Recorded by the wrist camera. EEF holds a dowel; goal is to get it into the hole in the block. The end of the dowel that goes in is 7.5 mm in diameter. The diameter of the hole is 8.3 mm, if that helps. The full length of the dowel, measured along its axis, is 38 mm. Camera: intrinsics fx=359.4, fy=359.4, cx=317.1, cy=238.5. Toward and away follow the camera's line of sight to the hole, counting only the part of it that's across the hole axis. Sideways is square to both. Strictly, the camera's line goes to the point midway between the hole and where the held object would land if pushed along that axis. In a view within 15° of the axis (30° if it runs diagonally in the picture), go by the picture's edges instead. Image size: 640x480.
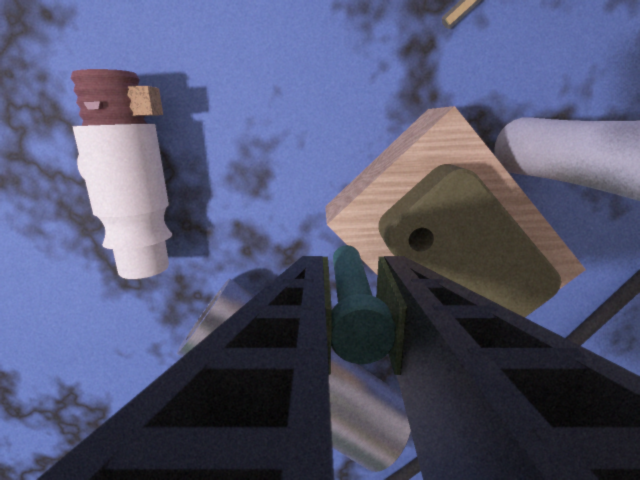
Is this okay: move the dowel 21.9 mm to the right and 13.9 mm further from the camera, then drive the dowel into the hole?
Yes. It's already straight, so go ahead.

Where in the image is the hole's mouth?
(421, 239)

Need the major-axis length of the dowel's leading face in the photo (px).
27 px

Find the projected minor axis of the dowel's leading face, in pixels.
25 px

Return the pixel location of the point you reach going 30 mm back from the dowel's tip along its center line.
(358, 313)

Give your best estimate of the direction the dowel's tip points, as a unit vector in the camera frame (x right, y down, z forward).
[0.00, -0.31, 0.95]

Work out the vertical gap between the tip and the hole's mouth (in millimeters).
19.4 mm

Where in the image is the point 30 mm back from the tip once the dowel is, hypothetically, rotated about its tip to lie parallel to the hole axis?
(358, 313)

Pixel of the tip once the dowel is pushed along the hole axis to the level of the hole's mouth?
(341, 236)
